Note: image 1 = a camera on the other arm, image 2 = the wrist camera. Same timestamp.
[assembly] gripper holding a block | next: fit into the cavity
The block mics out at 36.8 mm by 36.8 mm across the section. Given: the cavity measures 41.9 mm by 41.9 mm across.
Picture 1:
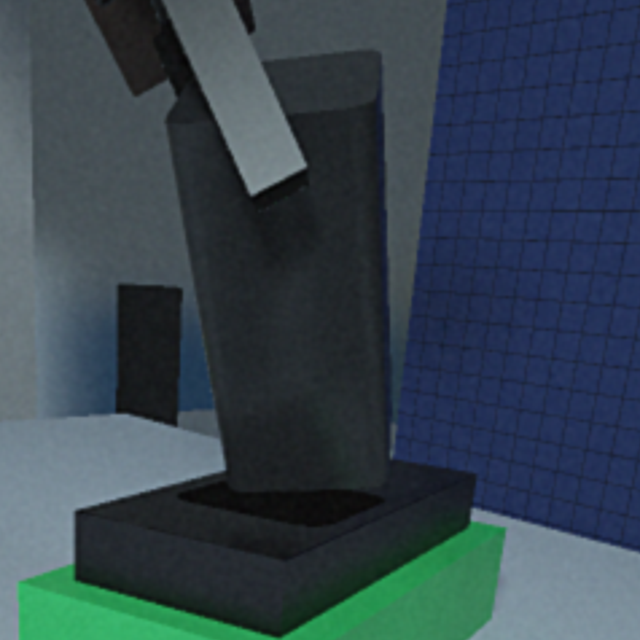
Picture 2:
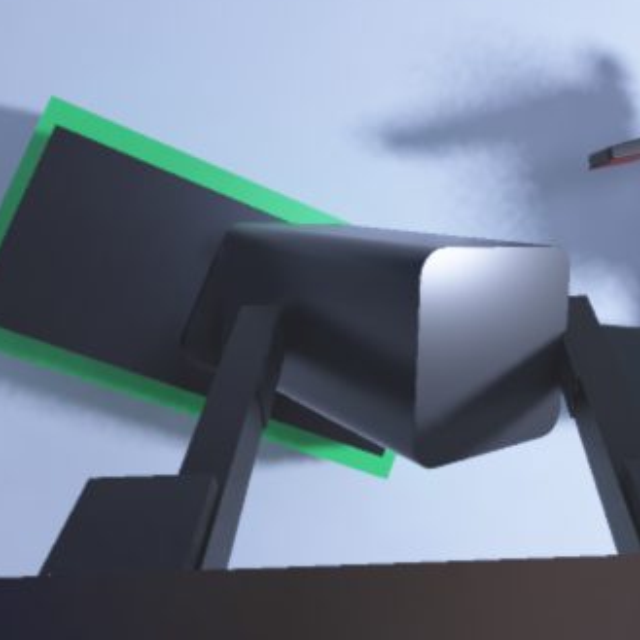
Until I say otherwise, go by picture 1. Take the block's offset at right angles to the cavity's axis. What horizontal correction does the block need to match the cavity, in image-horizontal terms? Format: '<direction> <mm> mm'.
left 5.9 mm
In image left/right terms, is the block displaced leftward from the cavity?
No
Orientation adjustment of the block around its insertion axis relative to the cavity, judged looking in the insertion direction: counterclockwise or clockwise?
clockwise
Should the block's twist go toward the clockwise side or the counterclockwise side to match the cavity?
clockwise
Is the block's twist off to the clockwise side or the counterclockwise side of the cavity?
counterclockwise
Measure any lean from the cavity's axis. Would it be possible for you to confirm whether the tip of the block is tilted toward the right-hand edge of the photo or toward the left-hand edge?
It is tilted toward the right-hand edge.
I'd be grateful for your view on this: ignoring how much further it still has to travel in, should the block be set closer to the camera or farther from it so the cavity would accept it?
farther
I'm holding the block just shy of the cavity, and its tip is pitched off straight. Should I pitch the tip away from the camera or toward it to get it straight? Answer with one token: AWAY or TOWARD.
TOWARD
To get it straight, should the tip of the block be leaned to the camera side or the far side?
Lean it 23° to the camera side.
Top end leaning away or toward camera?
toward
